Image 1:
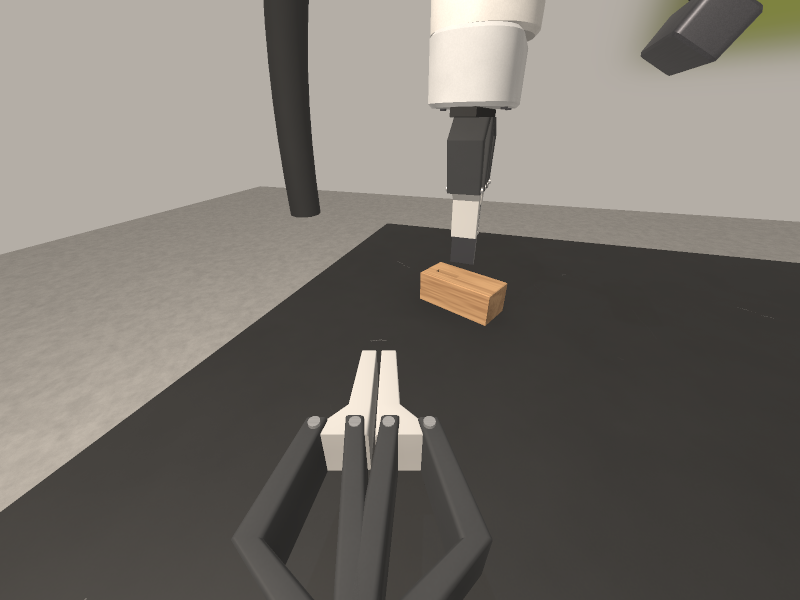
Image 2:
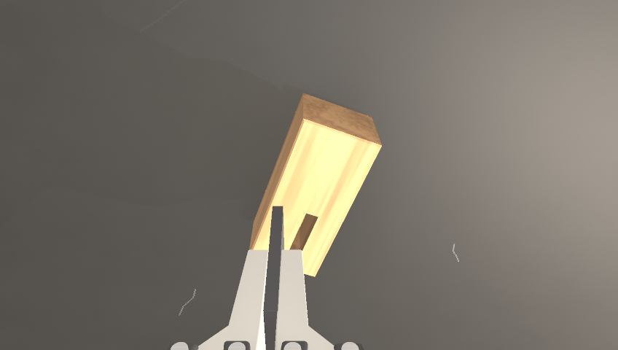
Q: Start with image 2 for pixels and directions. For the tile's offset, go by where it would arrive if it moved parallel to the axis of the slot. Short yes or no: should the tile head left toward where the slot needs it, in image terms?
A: No
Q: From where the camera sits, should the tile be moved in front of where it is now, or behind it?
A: behind
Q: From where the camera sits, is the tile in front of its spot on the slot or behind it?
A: in front
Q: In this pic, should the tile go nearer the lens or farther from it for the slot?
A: Farther
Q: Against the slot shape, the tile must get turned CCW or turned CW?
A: CW
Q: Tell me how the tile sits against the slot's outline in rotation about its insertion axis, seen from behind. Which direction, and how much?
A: Counterclockwise, 20 degrees
